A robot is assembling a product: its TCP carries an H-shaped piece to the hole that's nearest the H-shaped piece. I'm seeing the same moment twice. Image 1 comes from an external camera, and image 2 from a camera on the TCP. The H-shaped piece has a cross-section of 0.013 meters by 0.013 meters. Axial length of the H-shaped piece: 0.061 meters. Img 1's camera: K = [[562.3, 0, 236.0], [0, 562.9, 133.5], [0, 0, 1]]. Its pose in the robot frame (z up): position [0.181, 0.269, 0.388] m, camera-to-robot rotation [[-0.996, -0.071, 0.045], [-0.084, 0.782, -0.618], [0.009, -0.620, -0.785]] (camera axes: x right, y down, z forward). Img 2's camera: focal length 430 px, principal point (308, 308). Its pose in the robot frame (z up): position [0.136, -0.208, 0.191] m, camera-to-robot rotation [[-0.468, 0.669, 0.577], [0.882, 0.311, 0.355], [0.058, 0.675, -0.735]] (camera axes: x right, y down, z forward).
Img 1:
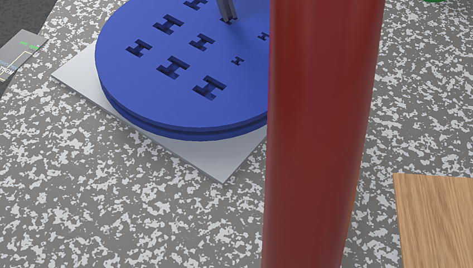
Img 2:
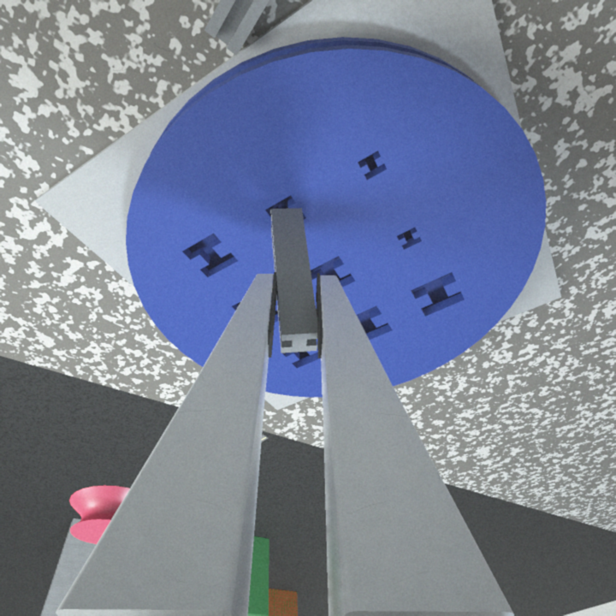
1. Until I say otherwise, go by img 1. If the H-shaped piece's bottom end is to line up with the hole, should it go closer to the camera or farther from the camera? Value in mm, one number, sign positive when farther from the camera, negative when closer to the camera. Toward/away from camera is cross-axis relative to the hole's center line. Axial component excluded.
0.0
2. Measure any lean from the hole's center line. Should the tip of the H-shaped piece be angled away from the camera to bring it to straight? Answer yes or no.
no
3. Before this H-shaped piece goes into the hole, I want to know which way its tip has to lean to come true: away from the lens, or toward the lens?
Toward the lens
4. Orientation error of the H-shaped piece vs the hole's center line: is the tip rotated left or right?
right
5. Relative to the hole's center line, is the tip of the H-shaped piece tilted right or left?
right
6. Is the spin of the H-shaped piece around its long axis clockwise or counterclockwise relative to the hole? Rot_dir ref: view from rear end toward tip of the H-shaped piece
clockwise
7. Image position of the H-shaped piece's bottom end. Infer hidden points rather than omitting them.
(228, 15)
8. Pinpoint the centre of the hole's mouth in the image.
(228, 18)
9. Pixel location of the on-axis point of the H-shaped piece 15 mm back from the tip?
(225, 4)
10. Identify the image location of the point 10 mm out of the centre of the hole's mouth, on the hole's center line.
(228, 10)
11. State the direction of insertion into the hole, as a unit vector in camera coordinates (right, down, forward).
[-0.01, 0.62, 0.78]
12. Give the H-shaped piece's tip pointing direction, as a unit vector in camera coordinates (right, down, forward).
[0.19, 0.49, 0.85]
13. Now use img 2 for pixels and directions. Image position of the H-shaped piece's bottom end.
(286, 219)
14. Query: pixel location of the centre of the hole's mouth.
(285, 214)
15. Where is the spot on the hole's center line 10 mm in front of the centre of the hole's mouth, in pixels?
(286, 226)
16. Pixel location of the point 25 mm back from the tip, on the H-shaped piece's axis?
(291, 264)
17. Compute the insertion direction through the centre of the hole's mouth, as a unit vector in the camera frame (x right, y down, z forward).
[-0.06, -0.68, 0.74]
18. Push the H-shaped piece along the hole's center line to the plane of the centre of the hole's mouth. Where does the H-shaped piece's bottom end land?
(285, 214)
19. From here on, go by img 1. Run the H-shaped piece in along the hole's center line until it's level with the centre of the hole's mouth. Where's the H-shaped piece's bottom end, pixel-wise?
(228, 18)
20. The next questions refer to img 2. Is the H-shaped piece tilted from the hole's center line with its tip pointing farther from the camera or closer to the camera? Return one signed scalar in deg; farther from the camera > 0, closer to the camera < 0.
-14
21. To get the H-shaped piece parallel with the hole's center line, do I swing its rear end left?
yes
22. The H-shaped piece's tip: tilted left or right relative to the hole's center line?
left
